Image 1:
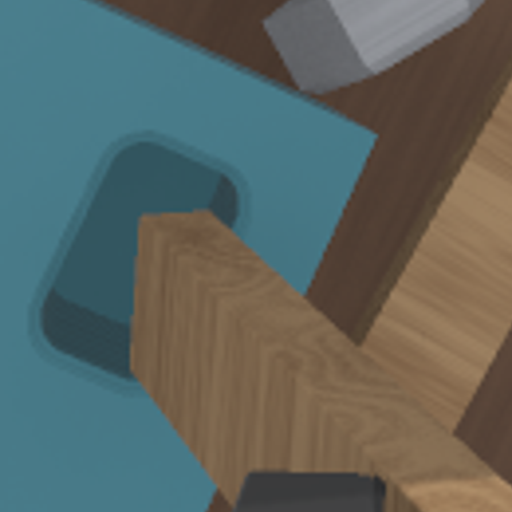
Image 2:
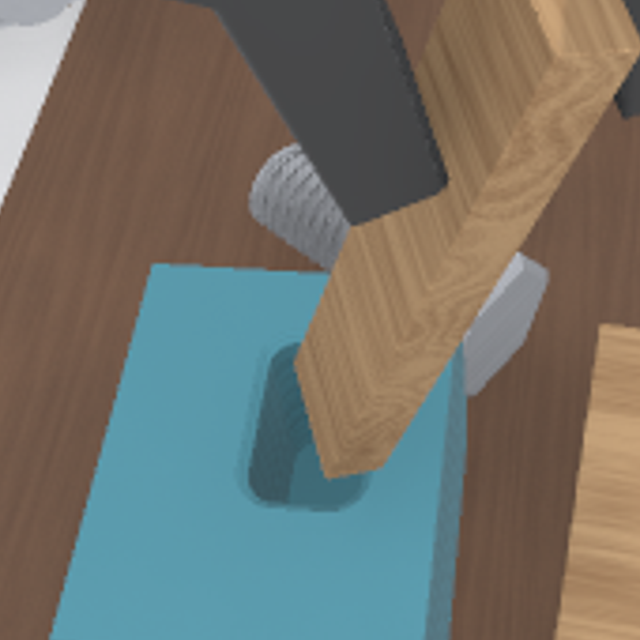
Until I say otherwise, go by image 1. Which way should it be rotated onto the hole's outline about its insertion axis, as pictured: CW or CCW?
CW
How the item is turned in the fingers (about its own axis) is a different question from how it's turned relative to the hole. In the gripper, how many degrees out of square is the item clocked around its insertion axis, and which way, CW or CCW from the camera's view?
3° CW
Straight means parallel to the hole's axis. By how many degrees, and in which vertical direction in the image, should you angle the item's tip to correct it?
10° down
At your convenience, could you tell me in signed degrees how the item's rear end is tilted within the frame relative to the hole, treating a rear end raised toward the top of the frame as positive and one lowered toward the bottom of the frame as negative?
-10°
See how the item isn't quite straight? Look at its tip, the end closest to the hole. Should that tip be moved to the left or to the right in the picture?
Right
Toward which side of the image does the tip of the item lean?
Left
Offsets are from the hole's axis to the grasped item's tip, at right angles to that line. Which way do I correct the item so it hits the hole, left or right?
left
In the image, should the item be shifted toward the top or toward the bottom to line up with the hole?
Toward the top
